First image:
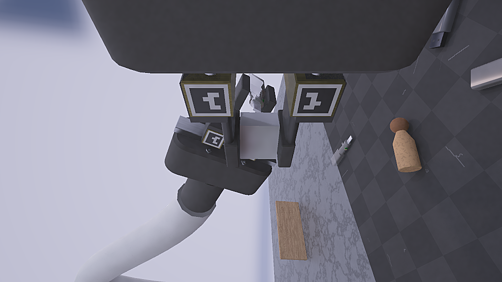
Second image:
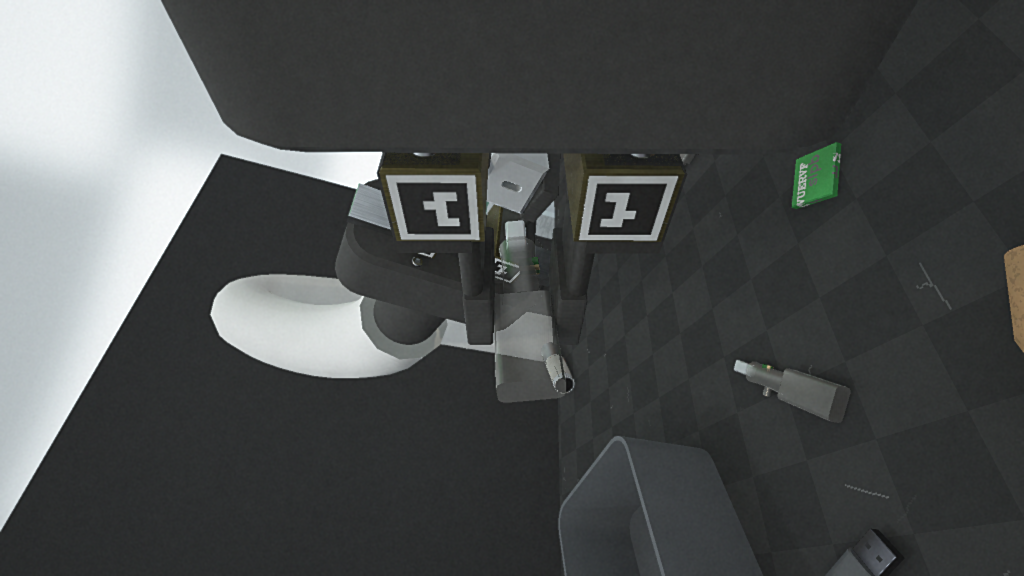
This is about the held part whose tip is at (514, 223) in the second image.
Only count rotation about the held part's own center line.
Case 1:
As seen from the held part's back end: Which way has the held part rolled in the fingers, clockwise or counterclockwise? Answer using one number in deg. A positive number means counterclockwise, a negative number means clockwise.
4
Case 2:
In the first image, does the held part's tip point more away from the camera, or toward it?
toward
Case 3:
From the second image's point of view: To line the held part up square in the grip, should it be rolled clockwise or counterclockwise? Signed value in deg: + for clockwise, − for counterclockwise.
4
